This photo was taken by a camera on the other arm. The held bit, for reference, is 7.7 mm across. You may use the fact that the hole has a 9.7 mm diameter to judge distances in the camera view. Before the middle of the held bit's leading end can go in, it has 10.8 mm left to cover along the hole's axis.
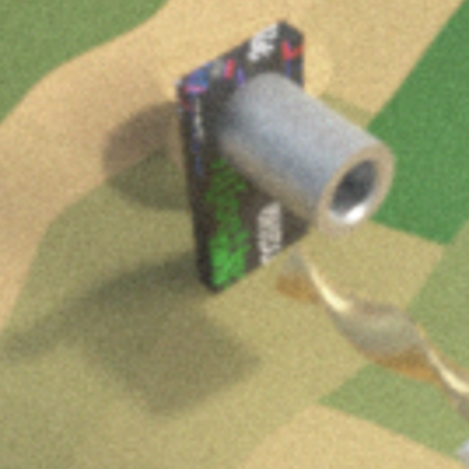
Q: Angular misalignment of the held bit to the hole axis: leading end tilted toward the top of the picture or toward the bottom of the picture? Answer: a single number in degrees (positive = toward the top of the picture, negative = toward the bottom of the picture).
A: -3
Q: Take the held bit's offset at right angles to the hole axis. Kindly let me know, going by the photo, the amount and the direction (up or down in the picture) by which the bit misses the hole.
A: Down, 14.2 mm
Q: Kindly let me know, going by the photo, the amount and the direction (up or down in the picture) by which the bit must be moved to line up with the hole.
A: Up, 14.2 mm
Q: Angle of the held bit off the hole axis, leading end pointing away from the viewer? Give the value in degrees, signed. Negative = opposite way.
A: -2
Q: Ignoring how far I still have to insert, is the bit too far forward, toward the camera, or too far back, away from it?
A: It's too far forward.
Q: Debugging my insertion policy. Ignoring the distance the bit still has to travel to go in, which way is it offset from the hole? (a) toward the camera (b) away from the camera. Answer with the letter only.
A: a
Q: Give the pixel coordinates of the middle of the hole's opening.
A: (356, 191)
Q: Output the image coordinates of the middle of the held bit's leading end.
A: (288, 268)
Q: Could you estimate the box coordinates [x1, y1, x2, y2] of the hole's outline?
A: [332, 163, 379, 220]
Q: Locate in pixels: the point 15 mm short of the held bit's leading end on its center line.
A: (374, 326)
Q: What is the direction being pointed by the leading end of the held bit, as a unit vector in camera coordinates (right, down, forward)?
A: [-0.74, -0.50, 0.44]
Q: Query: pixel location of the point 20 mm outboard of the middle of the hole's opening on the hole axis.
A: (455, 262)
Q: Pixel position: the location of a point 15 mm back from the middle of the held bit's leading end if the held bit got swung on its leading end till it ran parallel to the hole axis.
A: (369, 331)
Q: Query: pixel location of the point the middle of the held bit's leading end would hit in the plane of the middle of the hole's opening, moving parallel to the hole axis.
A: (234, 226)
